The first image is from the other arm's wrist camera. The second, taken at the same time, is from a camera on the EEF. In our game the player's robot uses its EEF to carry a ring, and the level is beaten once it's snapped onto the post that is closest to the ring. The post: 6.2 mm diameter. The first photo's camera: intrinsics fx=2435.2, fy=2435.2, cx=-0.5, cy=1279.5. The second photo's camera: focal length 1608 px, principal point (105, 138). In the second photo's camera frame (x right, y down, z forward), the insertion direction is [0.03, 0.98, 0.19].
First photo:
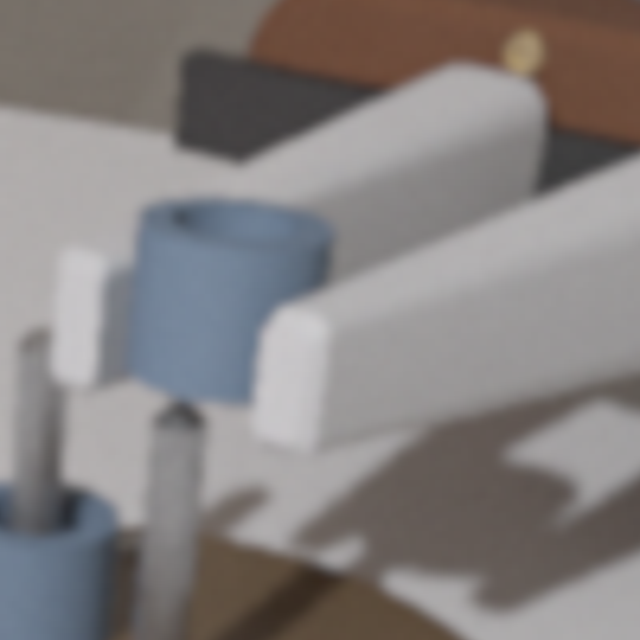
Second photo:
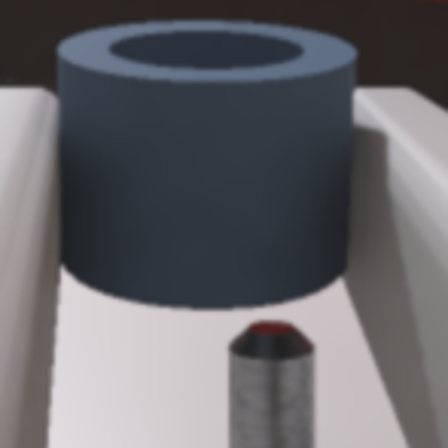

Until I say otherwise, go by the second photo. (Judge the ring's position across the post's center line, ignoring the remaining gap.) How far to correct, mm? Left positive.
-4.7 mm
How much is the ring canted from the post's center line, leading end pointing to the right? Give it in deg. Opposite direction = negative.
-1.7
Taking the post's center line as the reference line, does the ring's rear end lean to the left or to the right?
right
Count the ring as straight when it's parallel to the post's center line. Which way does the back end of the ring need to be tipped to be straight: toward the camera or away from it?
The back end needs to be tipped away from the camera.
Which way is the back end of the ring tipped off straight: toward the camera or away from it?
The back end is tipped toward the camera.
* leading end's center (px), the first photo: (219, 375)
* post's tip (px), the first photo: (181, 406)
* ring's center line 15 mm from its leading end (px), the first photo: (236, 222)
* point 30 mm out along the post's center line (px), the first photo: (208, 104)
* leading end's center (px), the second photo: (202, 261)
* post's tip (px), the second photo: (271, 326)
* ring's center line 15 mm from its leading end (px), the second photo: (206, 49)
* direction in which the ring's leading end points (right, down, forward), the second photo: [0.00, 0.97, 0.25]
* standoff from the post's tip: 4.7 mm
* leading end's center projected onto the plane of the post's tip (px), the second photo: (203, 326)
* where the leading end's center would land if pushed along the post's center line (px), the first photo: (215, 420)
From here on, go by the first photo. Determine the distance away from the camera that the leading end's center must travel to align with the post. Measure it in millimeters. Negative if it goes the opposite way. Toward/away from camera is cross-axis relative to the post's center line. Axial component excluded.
3.0
